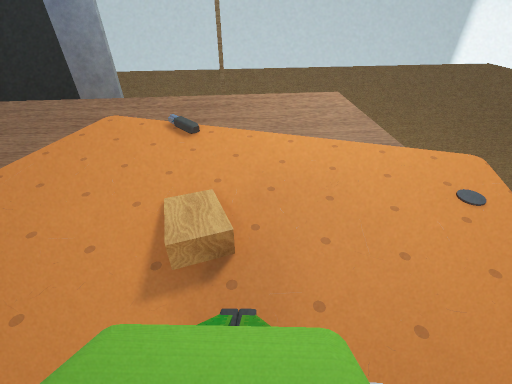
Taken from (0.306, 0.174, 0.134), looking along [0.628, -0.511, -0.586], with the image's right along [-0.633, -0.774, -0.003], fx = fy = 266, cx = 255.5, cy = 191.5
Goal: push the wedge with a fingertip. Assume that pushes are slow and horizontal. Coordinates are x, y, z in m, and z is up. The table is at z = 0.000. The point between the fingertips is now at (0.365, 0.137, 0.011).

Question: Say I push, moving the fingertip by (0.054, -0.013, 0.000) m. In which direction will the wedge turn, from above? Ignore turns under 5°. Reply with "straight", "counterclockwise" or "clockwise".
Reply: straight
